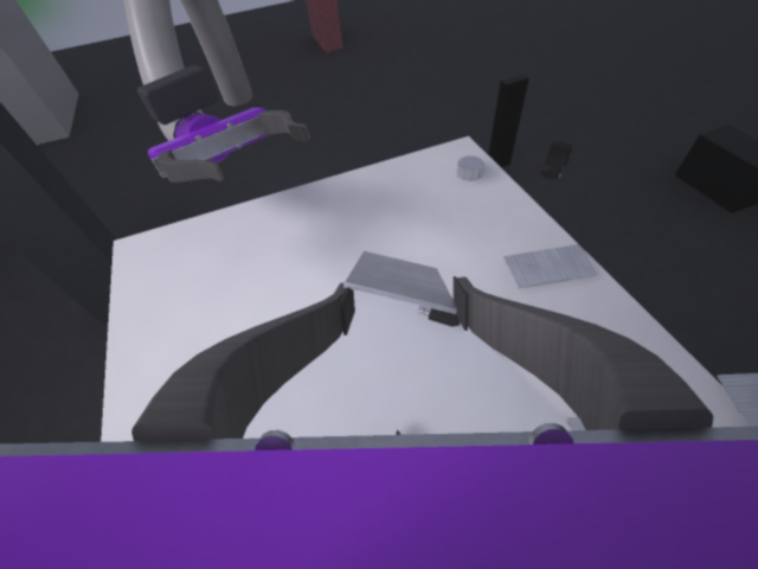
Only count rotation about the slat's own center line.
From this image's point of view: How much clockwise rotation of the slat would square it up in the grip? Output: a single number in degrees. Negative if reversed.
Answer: -16
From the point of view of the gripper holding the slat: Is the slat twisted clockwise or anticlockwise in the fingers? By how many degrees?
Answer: 16° clockwise
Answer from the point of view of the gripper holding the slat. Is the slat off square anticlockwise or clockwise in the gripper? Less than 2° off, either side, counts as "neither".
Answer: Clockwise
